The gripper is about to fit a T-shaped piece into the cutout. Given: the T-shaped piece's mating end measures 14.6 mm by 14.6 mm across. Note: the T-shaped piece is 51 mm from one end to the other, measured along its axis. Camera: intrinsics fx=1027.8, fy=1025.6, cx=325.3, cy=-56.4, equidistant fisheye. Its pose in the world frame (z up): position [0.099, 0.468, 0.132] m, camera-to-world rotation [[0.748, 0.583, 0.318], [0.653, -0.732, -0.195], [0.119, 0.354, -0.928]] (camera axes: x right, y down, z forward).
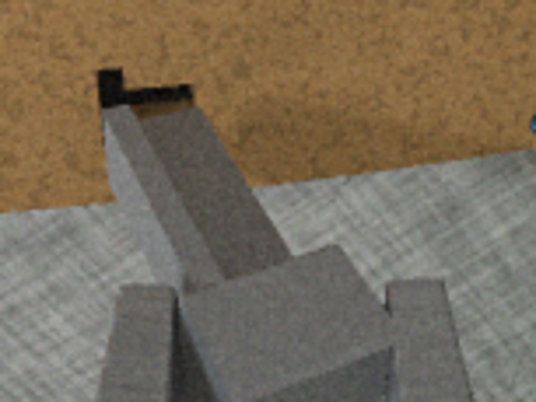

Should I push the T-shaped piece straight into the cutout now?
No. Tilt the T-shaped piece's tail end 14 deg left and 14 deg closer to the camera, pivoting on its tip. Then slide it straight in.

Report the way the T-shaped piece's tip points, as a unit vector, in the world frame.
[-0.41, -0.07, -0.91]

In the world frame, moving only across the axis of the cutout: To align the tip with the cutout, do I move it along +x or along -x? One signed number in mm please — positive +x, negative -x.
0.0

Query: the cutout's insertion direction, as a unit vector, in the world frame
[-0.08, -0.07, -0.99]

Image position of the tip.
(152, 135)

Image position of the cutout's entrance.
(148, 108)

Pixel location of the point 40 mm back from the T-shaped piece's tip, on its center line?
(271, 344)

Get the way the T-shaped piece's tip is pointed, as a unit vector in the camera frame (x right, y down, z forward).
[-0.47, -0.51, 0.72]

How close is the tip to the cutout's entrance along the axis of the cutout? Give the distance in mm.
8.3 mm
